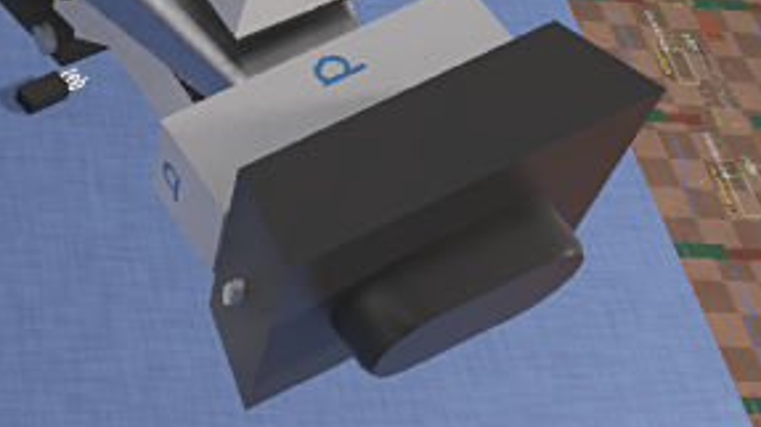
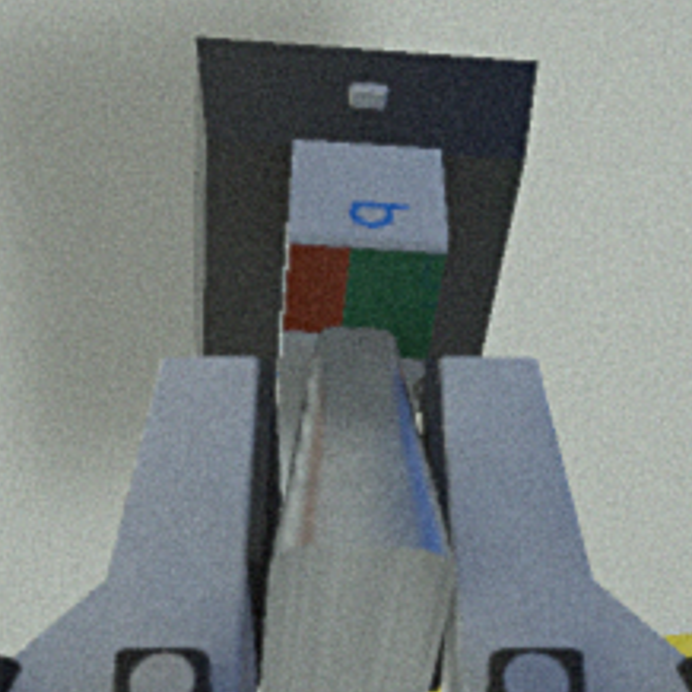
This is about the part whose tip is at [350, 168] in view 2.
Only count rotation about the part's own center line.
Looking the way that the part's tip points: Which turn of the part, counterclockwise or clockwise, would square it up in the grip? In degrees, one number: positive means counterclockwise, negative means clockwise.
5
